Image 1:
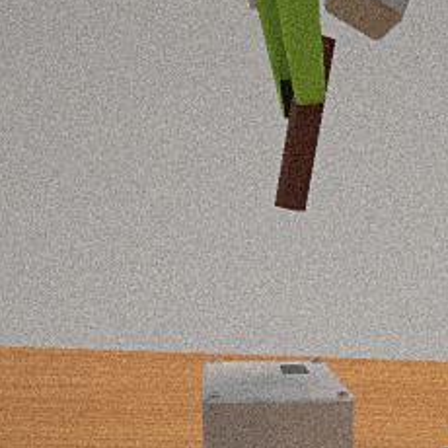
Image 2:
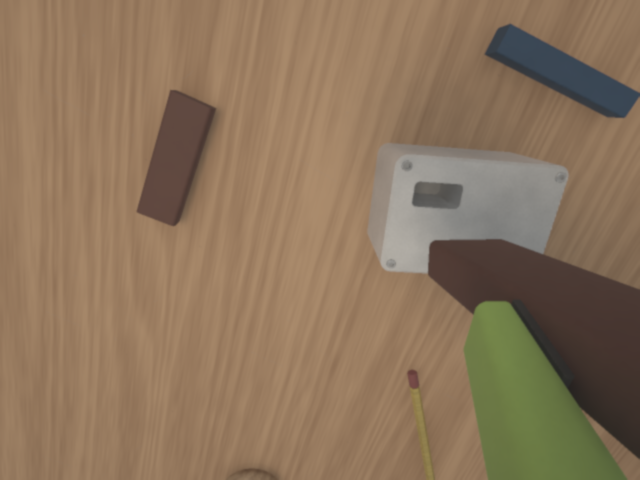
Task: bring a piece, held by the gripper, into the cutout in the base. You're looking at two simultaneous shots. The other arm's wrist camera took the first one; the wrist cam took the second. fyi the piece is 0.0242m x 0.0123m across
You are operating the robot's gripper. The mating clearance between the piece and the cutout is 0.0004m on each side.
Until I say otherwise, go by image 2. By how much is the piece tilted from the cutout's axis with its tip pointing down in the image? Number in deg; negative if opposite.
10
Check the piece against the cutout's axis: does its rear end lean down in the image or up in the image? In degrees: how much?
10 deg up
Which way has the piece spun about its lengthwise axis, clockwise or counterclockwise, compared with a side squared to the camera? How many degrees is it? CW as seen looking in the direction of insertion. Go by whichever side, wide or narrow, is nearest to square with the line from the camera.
29 deg counterclockwise
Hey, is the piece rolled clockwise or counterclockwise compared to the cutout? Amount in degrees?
4 deg counterclockwise
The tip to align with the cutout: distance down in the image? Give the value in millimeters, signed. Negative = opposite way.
0
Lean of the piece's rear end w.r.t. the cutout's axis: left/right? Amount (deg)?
1 deg right
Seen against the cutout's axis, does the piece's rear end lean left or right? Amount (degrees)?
1 deg right
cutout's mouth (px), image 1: (294, 369)
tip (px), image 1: (289, 208)
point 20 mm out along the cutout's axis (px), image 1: (294, 329)
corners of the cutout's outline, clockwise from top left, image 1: (279, 364), (304, 364), (310, 373), (283, 373)
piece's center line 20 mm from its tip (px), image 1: (296, 166)
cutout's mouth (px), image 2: (437, 195)
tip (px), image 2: (467, 258)
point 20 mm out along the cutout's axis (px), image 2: (452, 206)
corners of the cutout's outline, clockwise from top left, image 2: (416, 181), (464, 184), (459, 209), (411, 206)
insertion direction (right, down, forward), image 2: [-0.03, -0.36, 0.93]
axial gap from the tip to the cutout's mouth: 78 mm
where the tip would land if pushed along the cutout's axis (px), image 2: (404, 195)
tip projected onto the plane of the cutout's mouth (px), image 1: (288, 363)
